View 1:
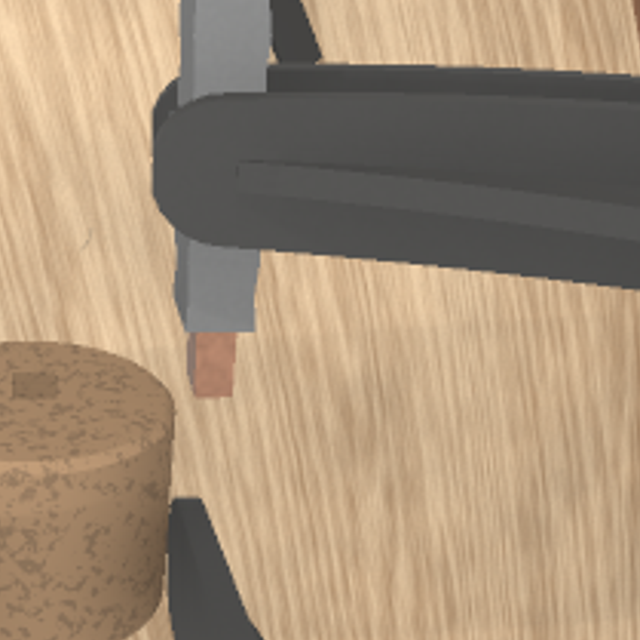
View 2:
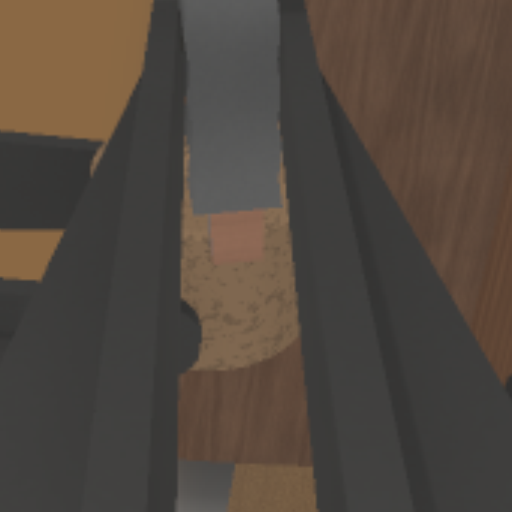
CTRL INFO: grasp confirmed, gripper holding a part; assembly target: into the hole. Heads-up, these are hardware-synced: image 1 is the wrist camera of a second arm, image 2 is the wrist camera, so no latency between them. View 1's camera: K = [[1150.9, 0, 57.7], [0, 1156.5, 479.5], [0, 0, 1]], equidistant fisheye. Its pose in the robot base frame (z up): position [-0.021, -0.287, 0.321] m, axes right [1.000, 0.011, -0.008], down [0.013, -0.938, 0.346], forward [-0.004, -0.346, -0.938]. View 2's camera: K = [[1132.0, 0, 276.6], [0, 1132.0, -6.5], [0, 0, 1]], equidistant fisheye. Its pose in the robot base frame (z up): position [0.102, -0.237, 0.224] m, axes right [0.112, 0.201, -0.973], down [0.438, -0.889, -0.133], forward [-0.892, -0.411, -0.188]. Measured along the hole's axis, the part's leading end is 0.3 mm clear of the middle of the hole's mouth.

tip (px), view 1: (209, 385)
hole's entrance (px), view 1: (34, 385)
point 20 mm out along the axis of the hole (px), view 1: (34, 208)
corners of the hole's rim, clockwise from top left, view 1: (12, 372), (55, 372), (57, 398), (12, 398)
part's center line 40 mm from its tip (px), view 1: (223, 18)
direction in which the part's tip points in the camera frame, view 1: [0.02, 0.85, 0.53]
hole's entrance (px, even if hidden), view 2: (224, 165)
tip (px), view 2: (236, 252)
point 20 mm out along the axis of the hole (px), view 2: (226, 34)
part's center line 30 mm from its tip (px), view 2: (228, 30)
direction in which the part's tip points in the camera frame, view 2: [0.01, 0.91, 0.42]
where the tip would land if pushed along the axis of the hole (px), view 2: (236, 254)
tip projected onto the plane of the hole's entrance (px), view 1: (208, 387)
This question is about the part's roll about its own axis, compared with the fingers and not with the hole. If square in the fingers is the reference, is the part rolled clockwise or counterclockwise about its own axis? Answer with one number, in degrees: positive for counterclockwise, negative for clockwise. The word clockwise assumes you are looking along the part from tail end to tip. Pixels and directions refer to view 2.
6
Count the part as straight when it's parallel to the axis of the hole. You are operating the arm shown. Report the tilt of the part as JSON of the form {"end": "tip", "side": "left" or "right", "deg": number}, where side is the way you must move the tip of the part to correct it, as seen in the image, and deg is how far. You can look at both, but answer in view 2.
{"end": "tip", "side": "left", "deg": 2}
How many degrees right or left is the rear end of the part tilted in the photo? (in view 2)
2° left.
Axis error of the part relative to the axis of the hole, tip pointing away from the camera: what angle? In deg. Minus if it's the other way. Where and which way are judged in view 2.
-1
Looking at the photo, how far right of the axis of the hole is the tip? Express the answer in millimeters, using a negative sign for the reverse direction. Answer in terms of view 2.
1.6
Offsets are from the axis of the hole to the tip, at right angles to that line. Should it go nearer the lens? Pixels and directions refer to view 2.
No
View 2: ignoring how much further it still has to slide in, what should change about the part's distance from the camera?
make it farther
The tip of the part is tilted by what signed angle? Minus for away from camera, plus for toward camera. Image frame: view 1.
-2°
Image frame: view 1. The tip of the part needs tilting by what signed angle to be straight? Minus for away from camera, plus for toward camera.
+2°
